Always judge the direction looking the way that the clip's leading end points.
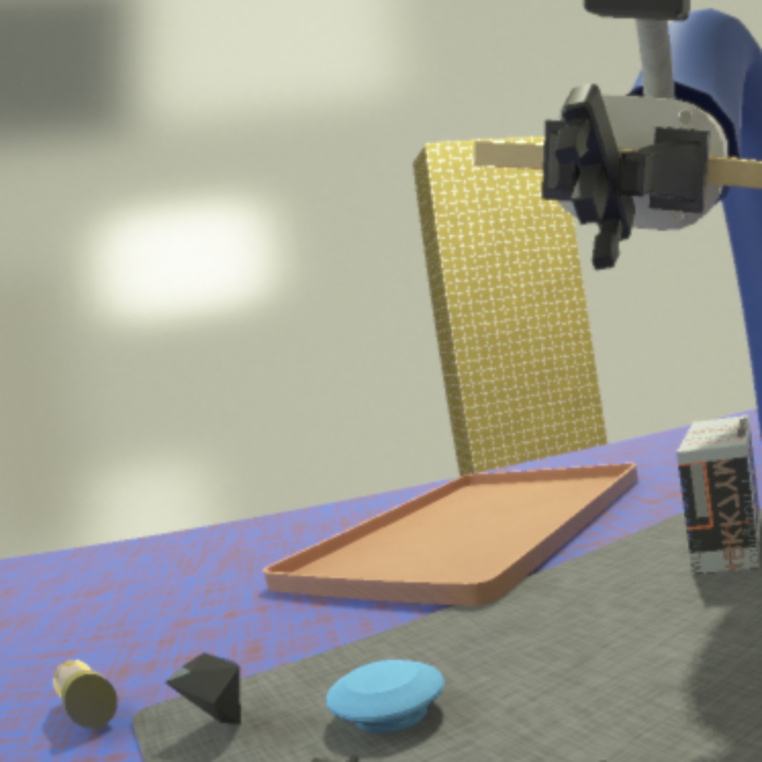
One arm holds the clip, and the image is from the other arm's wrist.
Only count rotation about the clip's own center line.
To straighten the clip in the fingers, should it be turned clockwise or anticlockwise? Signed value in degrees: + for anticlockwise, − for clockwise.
+15.5
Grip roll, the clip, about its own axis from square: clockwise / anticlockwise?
Clockwise
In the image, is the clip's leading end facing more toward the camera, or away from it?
Toward
